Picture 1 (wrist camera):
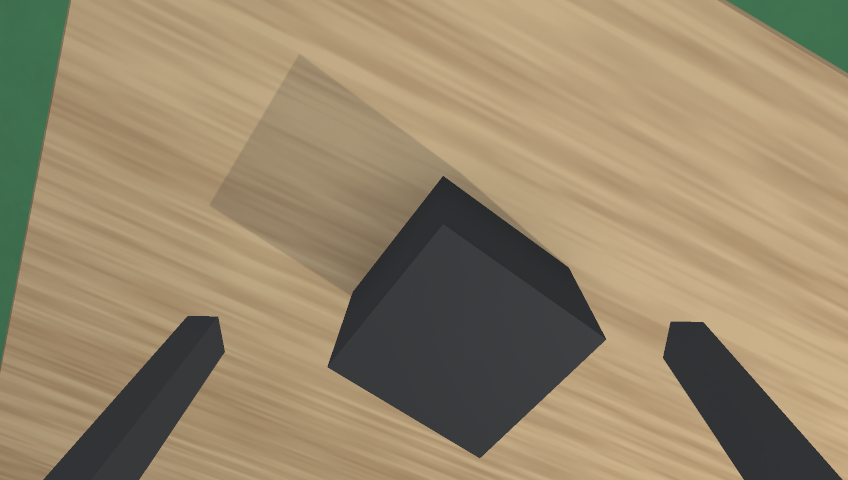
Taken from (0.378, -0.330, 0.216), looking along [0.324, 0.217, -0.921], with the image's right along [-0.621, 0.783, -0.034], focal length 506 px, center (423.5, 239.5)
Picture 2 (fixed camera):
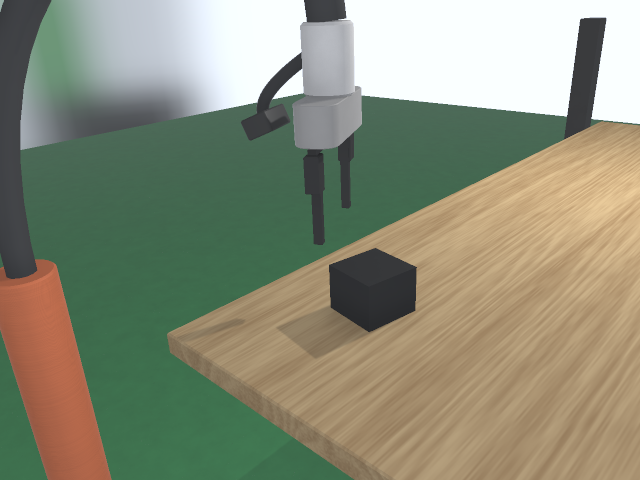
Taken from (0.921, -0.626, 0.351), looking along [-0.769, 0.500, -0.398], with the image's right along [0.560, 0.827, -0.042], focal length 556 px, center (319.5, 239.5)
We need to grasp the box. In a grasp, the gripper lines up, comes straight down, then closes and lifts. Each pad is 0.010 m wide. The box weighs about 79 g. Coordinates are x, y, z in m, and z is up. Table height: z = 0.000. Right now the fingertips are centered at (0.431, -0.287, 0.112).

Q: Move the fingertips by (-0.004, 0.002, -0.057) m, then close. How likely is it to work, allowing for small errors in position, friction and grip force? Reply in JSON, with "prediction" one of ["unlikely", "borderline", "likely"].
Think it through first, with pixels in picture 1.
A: Open fingertips: (300, 236) and (610, 238)
Their height above the table: 0.055 m
Way in: clear.
The fingers overlap it by 0.004 m from their tips.
They meet a corner or a slope.
That's too steep for friction to hold.
Answer: {"prediction": "unlikely"}
